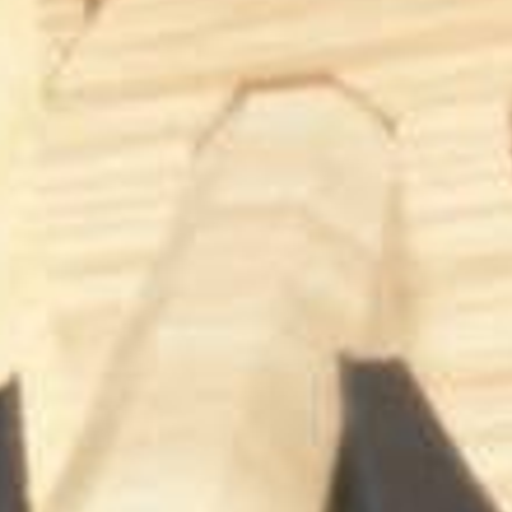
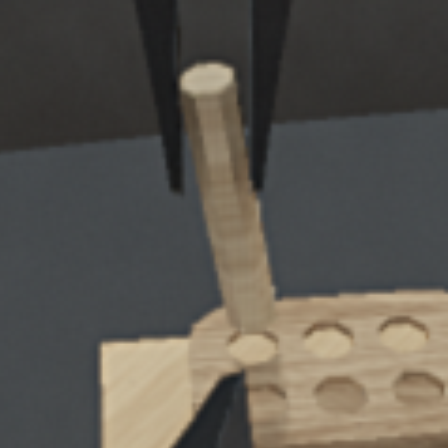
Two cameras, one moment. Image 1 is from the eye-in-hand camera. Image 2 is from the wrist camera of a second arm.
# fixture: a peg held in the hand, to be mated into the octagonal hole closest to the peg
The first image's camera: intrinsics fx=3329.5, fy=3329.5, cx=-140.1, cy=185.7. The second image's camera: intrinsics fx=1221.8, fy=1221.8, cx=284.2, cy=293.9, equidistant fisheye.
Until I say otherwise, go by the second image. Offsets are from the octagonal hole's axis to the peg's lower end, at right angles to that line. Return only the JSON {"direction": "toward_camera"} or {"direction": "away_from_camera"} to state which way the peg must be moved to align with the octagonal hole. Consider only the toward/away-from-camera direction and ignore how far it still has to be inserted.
{"direction": "toward_camera"}
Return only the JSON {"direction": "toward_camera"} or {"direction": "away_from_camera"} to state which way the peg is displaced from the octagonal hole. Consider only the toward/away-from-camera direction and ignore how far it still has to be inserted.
{"direction": "away_from_camera"}
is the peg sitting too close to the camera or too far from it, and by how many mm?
too far from the camera, 1.4 mm
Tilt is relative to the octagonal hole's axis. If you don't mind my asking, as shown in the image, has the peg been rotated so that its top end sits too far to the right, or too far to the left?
Its top end sits 8° too far to the left.
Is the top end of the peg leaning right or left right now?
Left
